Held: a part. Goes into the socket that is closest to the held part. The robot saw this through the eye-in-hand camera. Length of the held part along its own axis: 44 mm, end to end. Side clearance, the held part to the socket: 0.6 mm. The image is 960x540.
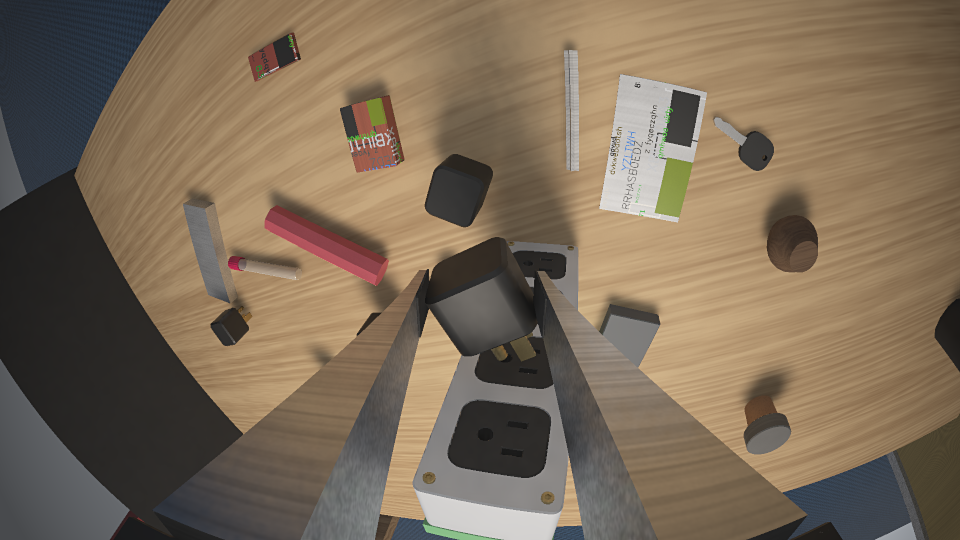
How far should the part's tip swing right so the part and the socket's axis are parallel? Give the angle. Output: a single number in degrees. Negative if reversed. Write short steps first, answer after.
Tip at [516, 352]
30 mm back along its center line: [482, 296]
If it were straight, that would be at [517, 291]
The difference has a component of 35.1 px left
At about 2.76 px/mm, that's 35.1 / 2.76 = 12.7 mm
Its back end leans asin(12.7 / 30) = 25° that way, so its tip points right
Final answer: -25
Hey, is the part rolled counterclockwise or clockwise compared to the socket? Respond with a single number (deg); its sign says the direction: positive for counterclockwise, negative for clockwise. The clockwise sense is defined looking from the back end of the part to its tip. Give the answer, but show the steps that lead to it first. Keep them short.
Across its tip, its midline runs from [497, 359] to [534, 345]
Matched to the socket, that would run from [498, 356] to [534, 348]
So it's rolled about 13° counterclockwise
Final answer: +13
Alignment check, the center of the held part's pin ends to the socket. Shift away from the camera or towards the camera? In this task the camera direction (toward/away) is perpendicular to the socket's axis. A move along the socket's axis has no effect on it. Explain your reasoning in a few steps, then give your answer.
Tip at [516, 352], socket at [518, 358]
Gap along the axis ≈ 12.3 mm
Pushed straight in, it lands at [515, 372]
Its miss has a component of 14.2 px towards the camera
Scale that way ≈ 1.63 px/mm
Offset = 14.2 / 1.63 = 8.7 mm
Final answer: Away
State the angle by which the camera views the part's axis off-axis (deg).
52 degrees
